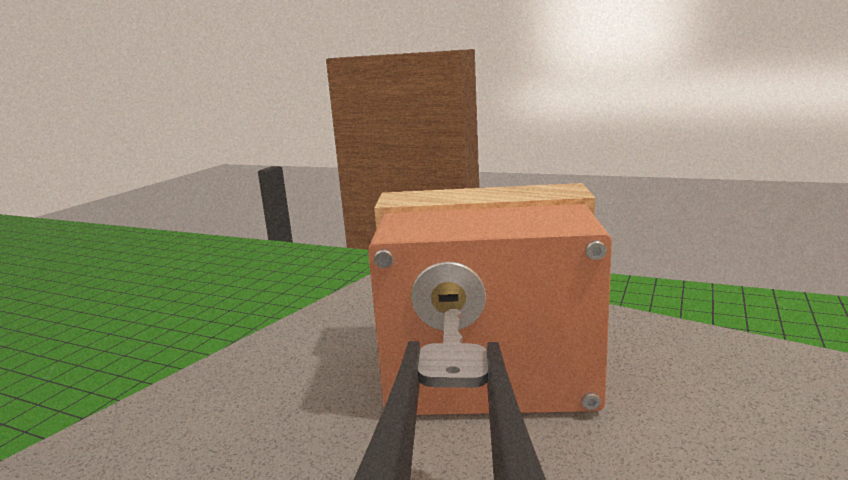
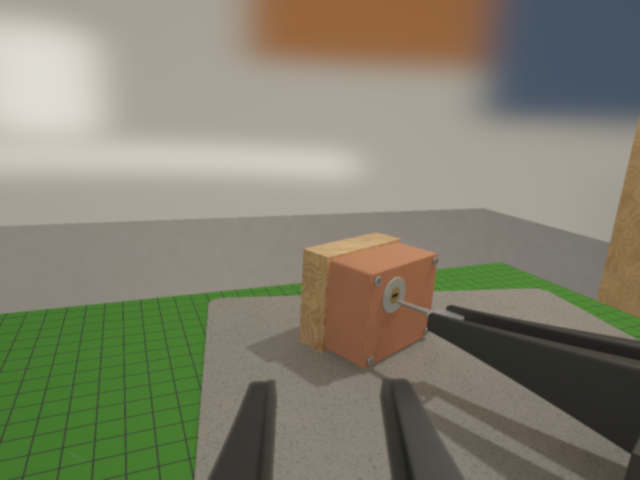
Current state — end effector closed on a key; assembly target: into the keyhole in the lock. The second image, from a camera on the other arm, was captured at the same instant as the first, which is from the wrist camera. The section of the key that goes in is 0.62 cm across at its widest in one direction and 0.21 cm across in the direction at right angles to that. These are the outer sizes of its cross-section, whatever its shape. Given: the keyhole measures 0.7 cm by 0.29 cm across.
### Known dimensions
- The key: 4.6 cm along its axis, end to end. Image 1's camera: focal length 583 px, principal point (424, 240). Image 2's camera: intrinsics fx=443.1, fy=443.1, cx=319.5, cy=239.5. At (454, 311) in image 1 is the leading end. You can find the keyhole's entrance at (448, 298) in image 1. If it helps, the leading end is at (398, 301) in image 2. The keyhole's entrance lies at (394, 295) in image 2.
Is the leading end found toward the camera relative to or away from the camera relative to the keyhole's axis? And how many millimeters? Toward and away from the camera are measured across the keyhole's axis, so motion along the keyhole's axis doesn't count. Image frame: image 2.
3.4 mm away

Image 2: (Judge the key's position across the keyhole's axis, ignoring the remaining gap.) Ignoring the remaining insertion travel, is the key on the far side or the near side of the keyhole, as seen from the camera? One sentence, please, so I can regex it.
It is on the far side.

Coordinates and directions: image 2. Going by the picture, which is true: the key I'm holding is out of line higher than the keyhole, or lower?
lower

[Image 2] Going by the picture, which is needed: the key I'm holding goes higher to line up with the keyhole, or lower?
higher
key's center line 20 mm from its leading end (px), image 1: (453, 338)
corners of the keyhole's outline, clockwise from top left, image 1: (438, 294), (458, 293), (458, 301), (438, 302)
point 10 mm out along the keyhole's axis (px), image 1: (447, 310)
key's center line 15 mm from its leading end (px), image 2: (416, 308)
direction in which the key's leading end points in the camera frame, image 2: [-0.71, -0.20, 0.68]
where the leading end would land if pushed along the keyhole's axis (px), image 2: (395, 300)
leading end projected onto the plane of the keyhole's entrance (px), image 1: (454, 308)
